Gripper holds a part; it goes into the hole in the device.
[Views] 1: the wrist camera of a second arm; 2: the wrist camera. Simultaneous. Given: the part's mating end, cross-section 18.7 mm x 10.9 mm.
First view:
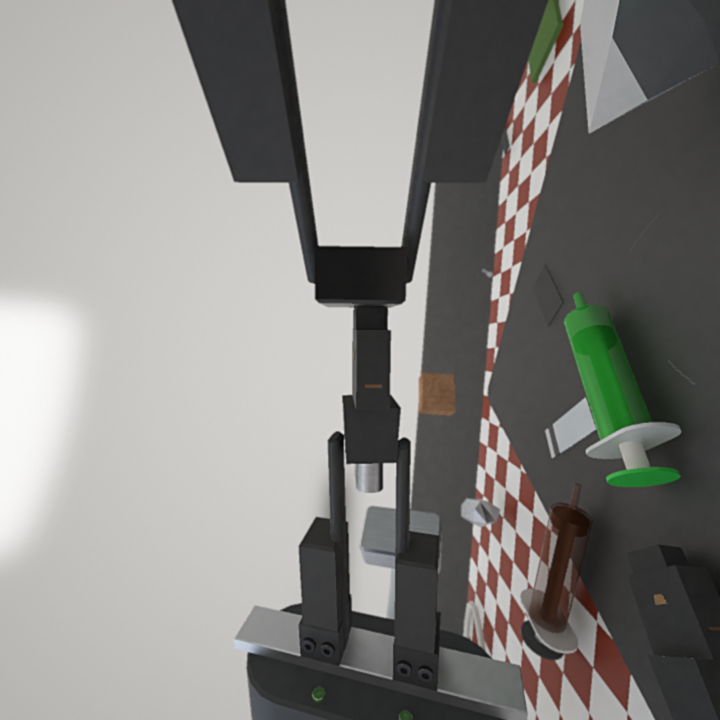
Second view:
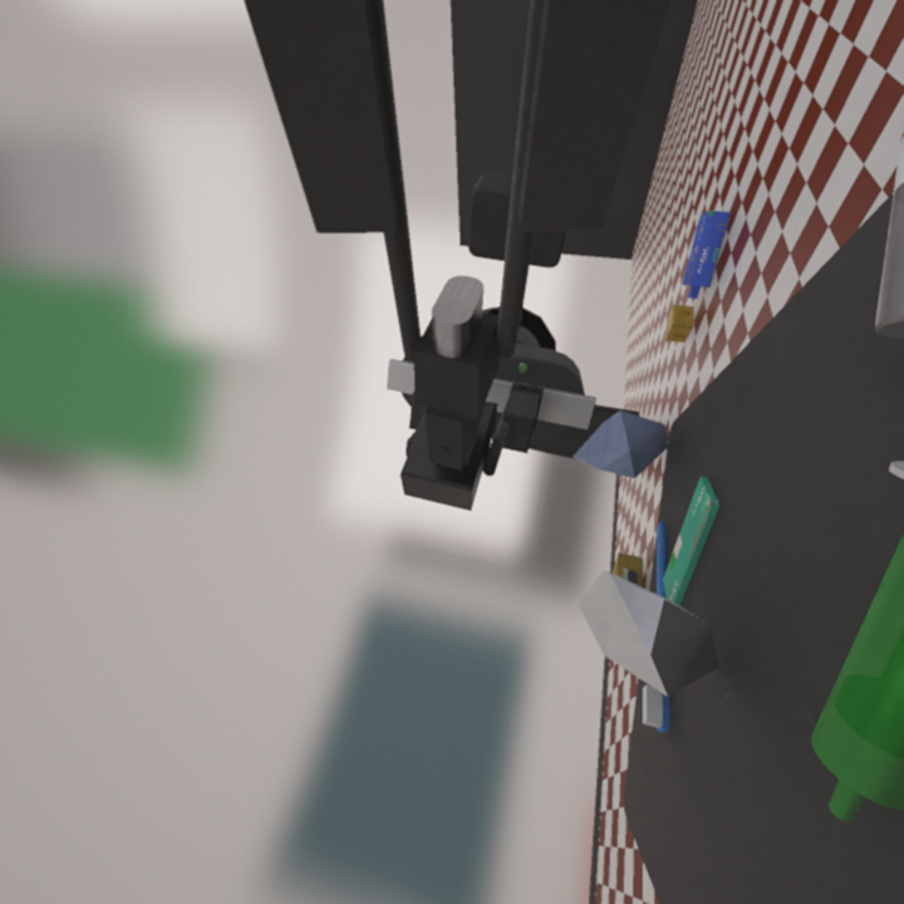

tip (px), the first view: (370, 307)
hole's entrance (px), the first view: (370, 306)
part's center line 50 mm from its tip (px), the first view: (368, 444)
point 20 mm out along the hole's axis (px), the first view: (369, 363)
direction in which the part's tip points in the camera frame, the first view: [0.01, -0.99, -0.11]
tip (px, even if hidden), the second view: (458, 447)
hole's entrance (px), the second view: (458, 447)
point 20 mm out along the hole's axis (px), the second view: (457, 412)
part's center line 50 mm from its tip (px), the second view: (458, 342)
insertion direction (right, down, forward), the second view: [0.01, 0.56, 0.83]
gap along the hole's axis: 0.2 mm
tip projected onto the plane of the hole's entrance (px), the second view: (458, 447)
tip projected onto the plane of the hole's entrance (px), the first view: (370, 306)

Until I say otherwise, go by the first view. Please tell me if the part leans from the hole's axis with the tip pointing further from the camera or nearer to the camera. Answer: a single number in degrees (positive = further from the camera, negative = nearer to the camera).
-0.2
